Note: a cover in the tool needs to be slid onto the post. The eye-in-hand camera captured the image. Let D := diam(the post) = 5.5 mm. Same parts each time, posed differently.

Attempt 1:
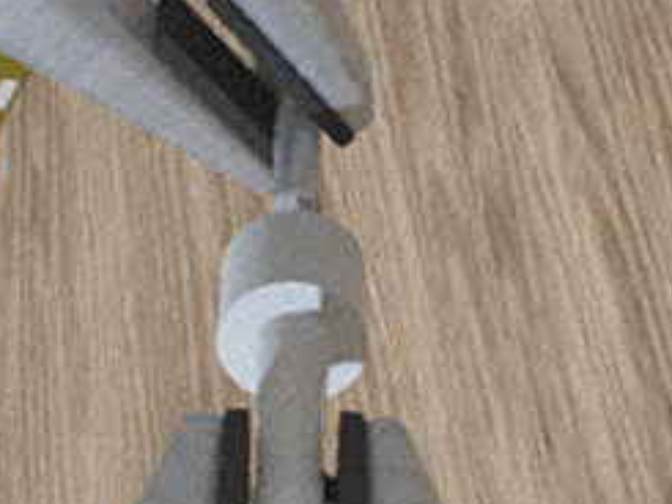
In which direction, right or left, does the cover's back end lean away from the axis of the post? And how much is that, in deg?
0 degrees

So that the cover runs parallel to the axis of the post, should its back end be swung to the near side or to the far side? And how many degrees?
0 degrees

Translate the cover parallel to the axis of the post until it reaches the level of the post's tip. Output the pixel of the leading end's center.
[296, 214]

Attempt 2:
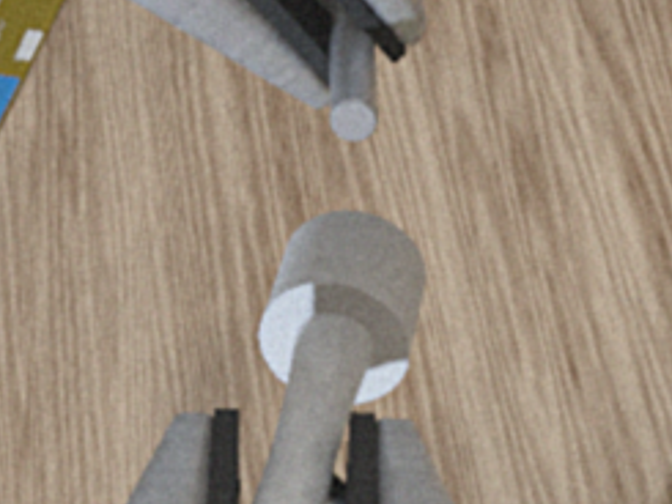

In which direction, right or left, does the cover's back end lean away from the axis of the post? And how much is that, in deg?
10 degrees left

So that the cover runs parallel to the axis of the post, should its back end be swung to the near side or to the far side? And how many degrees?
1 degree to the far side

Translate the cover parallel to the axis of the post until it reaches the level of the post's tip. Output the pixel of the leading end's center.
[353, 131]

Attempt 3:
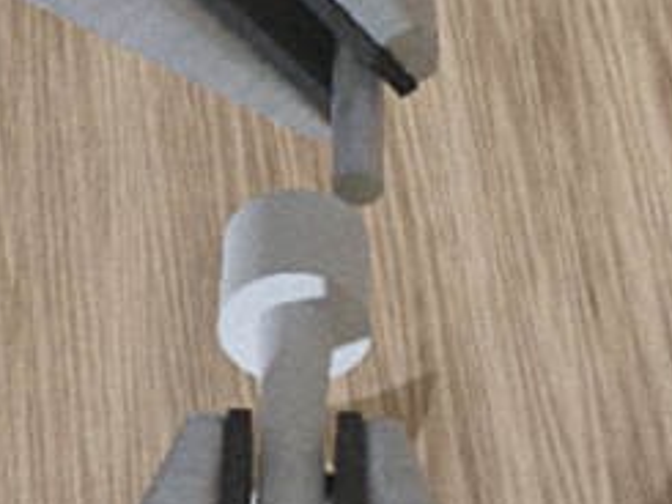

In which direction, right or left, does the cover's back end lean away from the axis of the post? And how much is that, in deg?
0 degrees

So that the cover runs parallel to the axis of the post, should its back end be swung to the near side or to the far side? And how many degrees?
4 degrees to the far side

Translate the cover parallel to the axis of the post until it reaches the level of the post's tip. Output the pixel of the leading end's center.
[298, 206]
